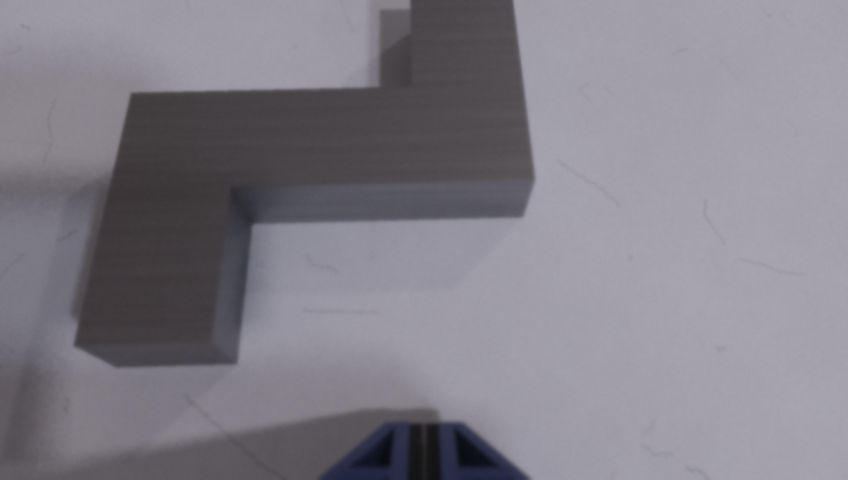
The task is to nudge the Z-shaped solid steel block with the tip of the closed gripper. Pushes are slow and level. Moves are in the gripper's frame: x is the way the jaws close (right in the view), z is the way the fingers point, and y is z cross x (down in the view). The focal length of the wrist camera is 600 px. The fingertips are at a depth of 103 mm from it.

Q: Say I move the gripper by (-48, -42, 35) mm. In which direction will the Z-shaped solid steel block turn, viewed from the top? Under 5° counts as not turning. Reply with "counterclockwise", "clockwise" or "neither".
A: clockwise

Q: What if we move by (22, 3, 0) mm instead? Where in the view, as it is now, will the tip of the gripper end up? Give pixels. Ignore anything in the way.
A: (552, 457)

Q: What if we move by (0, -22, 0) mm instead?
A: (424, 319)

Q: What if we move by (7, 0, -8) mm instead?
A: (469, 470)

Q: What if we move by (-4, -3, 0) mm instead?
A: (401, 423)
